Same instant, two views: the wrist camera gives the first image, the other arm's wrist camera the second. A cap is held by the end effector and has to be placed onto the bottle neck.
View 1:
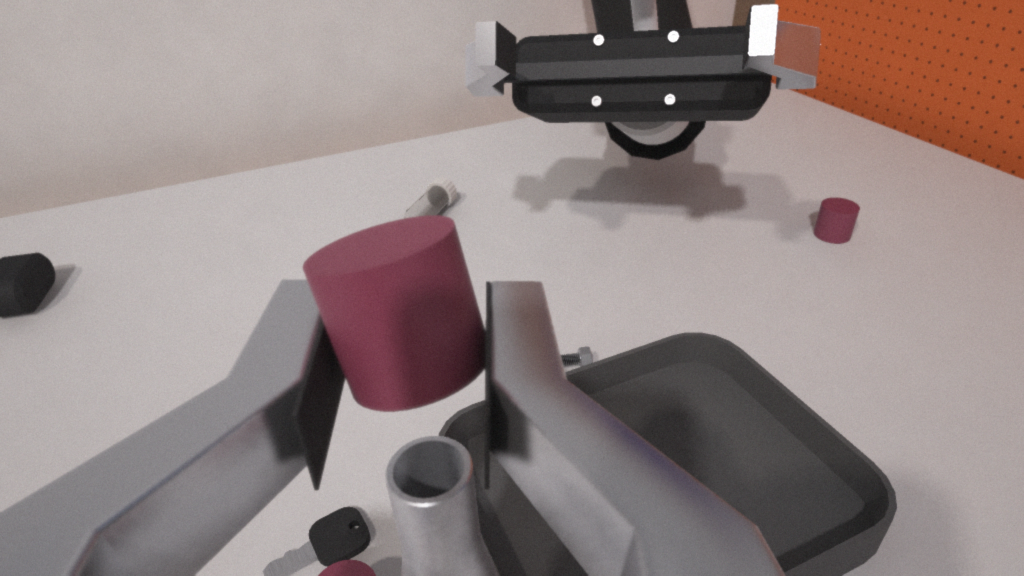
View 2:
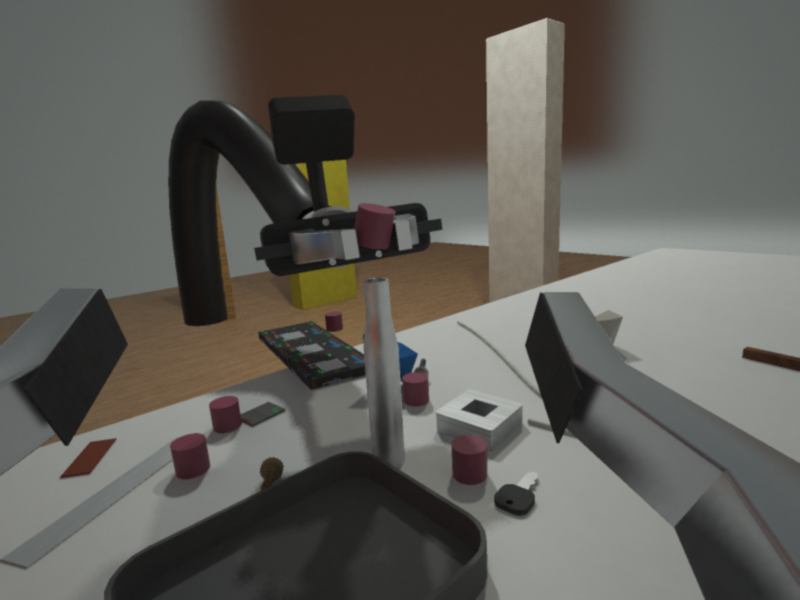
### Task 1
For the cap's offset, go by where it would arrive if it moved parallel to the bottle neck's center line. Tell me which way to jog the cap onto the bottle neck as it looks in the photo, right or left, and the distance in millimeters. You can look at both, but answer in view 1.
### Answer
Left, 1.6 millimeters
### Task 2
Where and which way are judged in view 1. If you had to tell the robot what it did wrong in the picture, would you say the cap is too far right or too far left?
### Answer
I'd say it's too far right.
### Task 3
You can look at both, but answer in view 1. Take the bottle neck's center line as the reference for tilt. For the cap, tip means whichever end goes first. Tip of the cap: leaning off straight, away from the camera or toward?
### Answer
Toward
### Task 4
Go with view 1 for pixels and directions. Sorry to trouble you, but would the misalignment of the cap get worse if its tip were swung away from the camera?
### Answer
No
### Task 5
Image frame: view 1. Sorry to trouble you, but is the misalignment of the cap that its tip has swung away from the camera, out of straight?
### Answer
No
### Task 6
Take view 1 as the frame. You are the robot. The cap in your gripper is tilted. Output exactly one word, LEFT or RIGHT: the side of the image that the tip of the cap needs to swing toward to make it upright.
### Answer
LEFT
